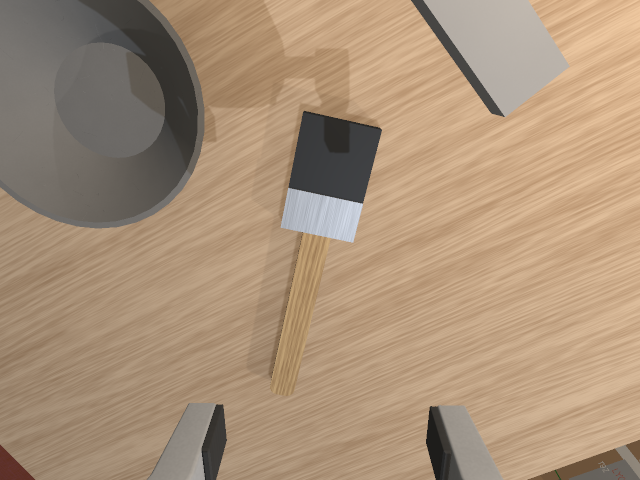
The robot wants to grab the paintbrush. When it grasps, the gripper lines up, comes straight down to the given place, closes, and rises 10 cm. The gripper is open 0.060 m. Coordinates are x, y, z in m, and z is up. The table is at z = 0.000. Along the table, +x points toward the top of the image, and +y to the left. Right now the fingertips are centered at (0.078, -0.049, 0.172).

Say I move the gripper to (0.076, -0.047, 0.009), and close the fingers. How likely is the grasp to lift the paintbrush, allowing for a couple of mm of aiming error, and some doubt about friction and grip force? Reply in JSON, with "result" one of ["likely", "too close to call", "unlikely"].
{"result": "too close to call"}
